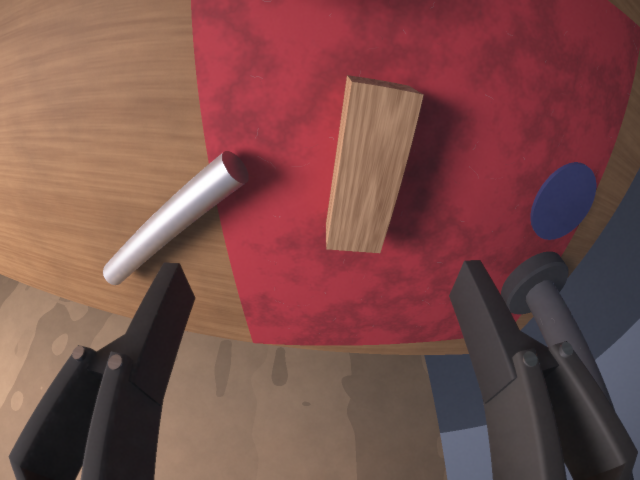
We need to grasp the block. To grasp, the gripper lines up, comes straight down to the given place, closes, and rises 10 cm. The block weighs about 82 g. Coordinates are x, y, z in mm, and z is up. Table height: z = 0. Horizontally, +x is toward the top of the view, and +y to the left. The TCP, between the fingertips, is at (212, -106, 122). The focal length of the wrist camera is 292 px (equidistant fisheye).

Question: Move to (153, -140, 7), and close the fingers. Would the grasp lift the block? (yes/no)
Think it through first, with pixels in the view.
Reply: Open fingertips: (303, 222) and (424, 222)
Their height above the table: 7 mm
Way in: clear.
The fingers overlap it by 22 mm from their tips.
Width at the pads: 40 mm
Once gripped, the pads press on it head-on.
Weight: about 82 g
Center of mass: (366, 170), 50 mm horizontally from the middle of where it's gripped
The pads can hold that.
Answer: yes
